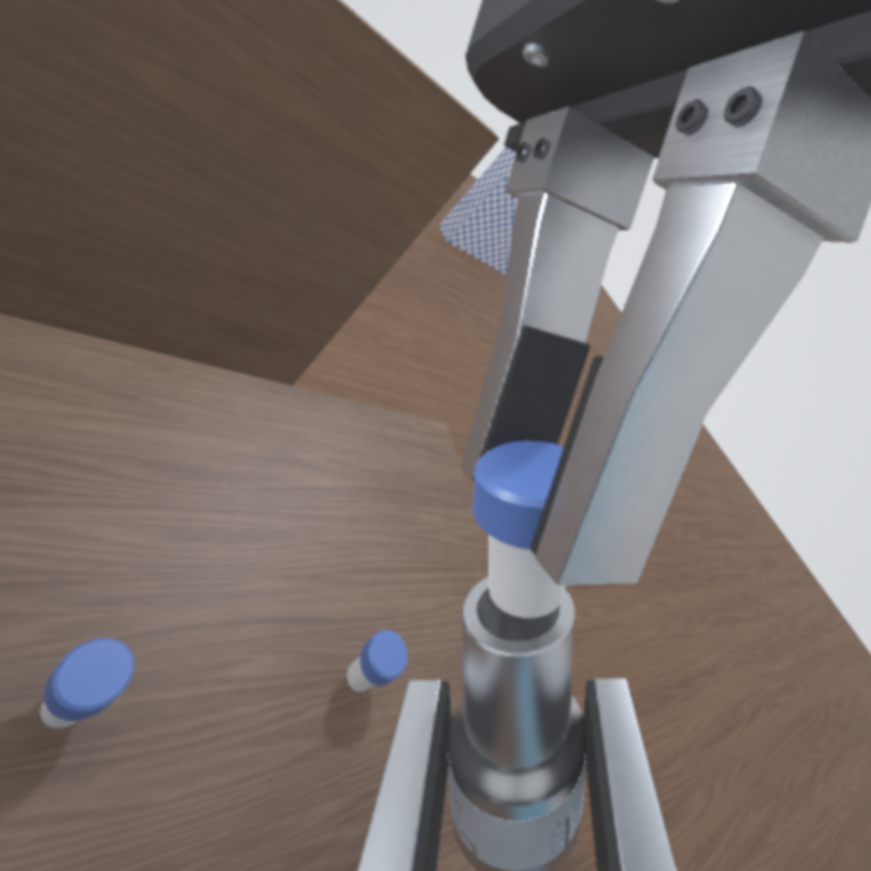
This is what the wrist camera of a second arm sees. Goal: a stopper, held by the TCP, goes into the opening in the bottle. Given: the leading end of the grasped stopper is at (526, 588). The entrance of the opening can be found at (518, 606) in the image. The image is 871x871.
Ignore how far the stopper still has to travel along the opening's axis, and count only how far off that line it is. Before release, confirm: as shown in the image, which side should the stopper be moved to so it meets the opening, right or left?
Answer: Left
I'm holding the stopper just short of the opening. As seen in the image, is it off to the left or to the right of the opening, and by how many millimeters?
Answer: To the right, 1.5 mm
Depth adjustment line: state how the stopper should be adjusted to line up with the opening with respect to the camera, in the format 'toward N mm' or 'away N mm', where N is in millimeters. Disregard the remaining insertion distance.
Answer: away 1.9 mm
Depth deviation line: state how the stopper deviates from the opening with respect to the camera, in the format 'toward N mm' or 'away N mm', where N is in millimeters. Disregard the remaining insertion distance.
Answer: toward 1.9 mm
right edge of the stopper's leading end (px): (563, 590)
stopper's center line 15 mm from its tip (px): (532, 519)
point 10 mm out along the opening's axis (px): (518, 563)
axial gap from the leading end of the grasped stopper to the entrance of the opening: 5.9 mm
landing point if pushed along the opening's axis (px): (526, 614)
